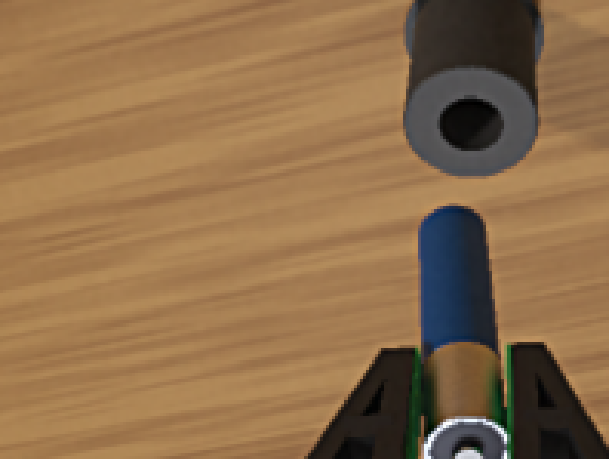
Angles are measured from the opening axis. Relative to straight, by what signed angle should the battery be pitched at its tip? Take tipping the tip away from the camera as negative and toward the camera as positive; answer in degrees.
+4°

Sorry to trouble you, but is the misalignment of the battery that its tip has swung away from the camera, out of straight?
Yes

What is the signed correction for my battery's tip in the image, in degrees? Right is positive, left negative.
4°

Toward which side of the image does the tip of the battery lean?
Left

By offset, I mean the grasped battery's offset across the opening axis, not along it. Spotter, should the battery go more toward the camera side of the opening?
No

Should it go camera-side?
No.

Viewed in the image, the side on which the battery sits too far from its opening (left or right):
Left

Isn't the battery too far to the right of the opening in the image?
No

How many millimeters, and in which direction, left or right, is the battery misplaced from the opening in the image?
2 mm, left
